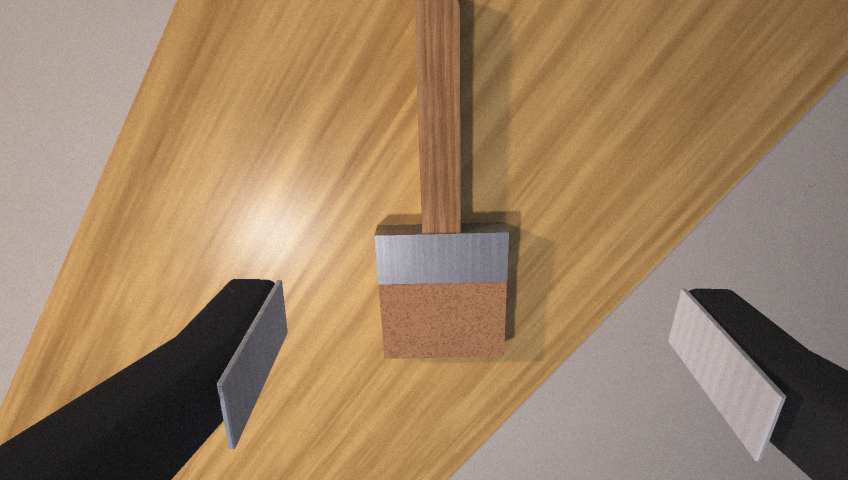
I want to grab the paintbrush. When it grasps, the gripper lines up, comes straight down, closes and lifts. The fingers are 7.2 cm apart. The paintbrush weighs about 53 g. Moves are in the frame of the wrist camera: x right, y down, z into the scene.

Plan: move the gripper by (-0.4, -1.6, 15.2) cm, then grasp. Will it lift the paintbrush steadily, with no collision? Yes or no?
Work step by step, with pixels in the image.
Open fingertips: (363, 231) and (511, 234)
Their height above the table: 0.5 cm
Way in: clear.
The fingers overlap it by 0.8 cm from their tips.
Width at the pads: 6.2 cm
Once gripped, the pads press on it head-on.
Weight: about 53 g
Center of mass: (441, 240), 0.4 cm horizontally from the middle of where it's gripped
The pads can hold that.
Answer: Yes

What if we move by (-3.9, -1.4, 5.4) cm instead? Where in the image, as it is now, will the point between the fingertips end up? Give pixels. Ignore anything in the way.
(325, 237)

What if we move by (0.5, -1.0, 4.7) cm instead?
(477, 252)

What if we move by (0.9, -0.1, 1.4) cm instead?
(515, 296)

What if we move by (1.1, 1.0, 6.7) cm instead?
(489, 313)

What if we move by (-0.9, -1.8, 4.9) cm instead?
(428, 224)

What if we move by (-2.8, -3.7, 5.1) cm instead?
(361, 156)

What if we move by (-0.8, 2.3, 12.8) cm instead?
(429, 322)

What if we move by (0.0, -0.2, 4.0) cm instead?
(462, 282)
